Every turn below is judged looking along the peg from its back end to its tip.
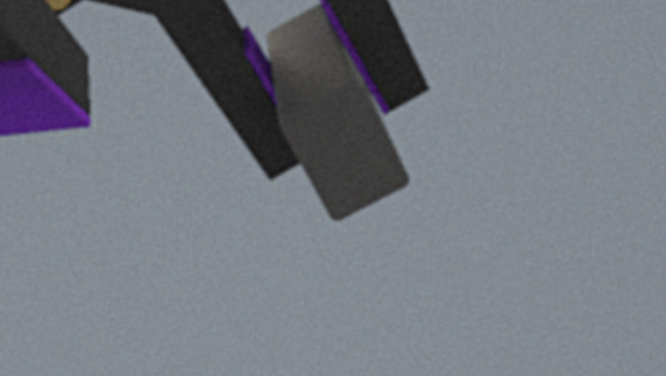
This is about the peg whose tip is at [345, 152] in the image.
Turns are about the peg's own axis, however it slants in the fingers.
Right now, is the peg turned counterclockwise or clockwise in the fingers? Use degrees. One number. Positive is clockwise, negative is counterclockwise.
-2
